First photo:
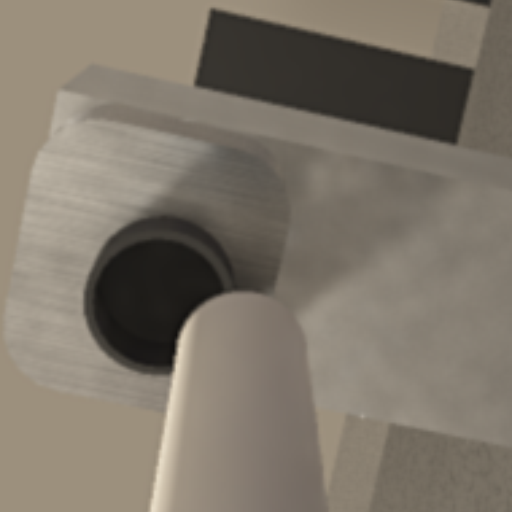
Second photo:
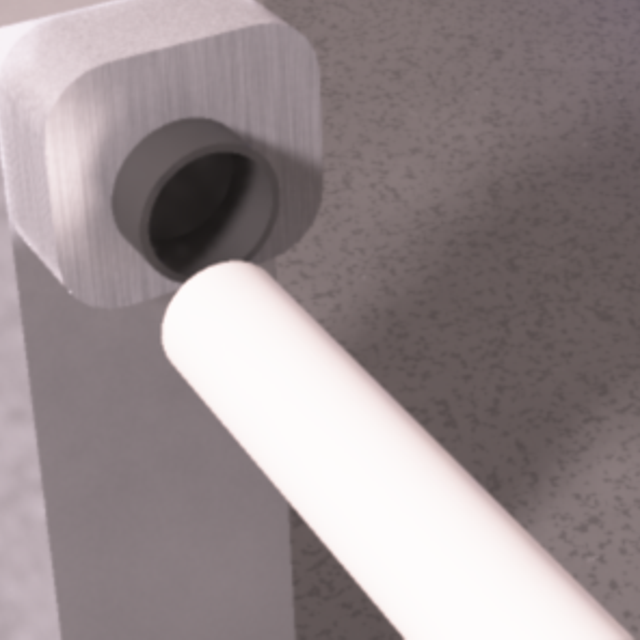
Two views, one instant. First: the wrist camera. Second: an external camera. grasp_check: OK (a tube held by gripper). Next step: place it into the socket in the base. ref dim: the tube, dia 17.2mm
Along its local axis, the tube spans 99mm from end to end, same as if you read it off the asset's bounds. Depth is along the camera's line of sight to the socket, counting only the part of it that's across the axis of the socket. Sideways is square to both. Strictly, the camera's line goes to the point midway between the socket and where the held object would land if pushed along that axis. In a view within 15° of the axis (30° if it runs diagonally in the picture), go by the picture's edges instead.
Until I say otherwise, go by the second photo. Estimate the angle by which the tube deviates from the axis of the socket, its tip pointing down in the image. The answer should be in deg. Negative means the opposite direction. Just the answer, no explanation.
-1
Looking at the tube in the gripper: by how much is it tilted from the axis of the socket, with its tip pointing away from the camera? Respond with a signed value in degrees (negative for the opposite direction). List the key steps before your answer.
If it were straight, the tube would be seen about 40° from end-on
It's seen about 39° from end-on
Its back end leans 40 - 39 = 1° towards the camera, so its tip points away from the camera
=> 1
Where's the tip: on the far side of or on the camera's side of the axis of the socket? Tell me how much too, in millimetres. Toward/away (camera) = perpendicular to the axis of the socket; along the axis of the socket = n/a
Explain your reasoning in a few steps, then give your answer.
The second photo: tip at [222, 320], socket at [211, 214]
The first photo: tip at [243, 353], socket at [159, 303]
Let g be the gap along the axis, d the offset away from the second photo's camera, and s the offset downward in the second photo
s ≈ 9.0 mm
In the second photo it looks 10.7 mm out along the axis: 0.62 g + 0.79 d - 0.02 s = 10.7
In the first photo it looks 4.3 mm out along the axis: 0.28 g - 0.53 d + 0.8 s = 4.3
Solving: g = 6.3 mm, d = 8.8 mm
=> 8.8 mm to the far side
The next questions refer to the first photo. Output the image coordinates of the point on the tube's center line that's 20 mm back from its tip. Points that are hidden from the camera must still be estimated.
[241, 411]
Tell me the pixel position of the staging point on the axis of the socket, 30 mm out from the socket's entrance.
[144, 376]
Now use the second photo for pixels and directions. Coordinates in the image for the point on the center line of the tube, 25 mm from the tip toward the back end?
[309, 414]
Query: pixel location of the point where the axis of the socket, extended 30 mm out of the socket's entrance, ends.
[323, 318]
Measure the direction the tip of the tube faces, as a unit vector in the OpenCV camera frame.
[-0.50, -0.38, 0.78]
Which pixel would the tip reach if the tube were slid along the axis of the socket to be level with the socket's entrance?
[200, 297]
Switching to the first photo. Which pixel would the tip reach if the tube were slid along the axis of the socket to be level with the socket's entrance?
[242, 338]
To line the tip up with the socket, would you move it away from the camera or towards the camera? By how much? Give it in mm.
4.1 mm towards
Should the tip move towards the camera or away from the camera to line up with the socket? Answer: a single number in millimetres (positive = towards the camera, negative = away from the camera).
4.1
